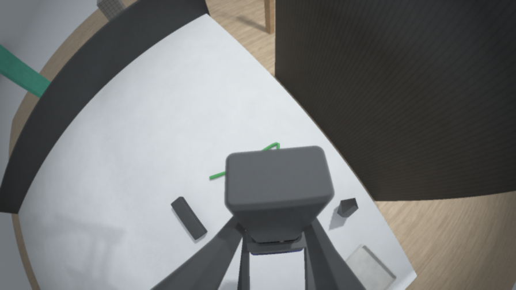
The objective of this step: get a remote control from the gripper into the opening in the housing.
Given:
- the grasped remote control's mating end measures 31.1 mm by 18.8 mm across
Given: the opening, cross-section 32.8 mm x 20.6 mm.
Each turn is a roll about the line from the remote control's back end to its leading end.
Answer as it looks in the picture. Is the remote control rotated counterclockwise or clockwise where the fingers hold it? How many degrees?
10° counterclockwise
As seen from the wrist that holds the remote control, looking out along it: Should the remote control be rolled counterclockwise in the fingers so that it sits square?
No
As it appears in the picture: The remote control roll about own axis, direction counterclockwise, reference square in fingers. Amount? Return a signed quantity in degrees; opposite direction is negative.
10
